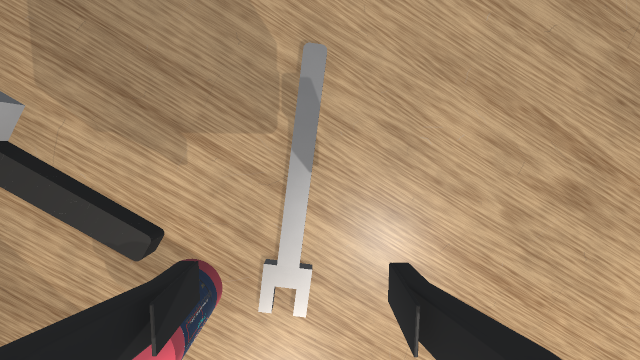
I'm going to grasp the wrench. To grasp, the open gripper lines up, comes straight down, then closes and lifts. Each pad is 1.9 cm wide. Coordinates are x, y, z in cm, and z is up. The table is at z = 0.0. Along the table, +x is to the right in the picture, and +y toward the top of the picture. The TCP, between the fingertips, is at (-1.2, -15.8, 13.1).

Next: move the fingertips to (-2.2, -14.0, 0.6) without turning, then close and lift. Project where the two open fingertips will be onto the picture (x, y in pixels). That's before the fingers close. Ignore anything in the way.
(245, 197) and (343, 198)

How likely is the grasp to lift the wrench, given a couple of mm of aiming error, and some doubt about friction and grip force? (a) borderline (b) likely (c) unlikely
b
